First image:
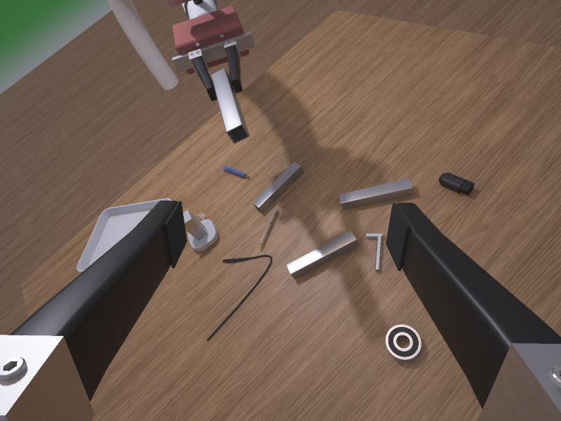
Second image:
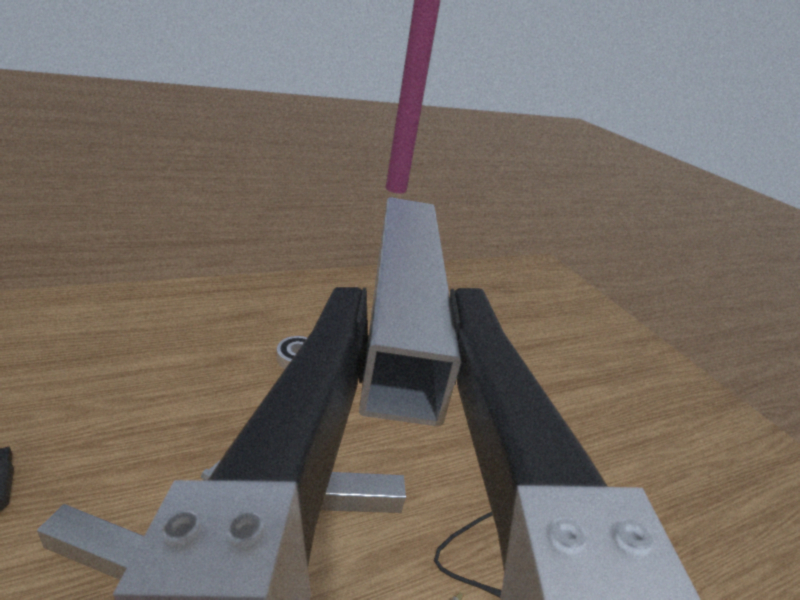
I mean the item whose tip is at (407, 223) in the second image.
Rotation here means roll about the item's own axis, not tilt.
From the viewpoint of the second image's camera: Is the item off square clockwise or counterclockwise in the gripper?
clockwise
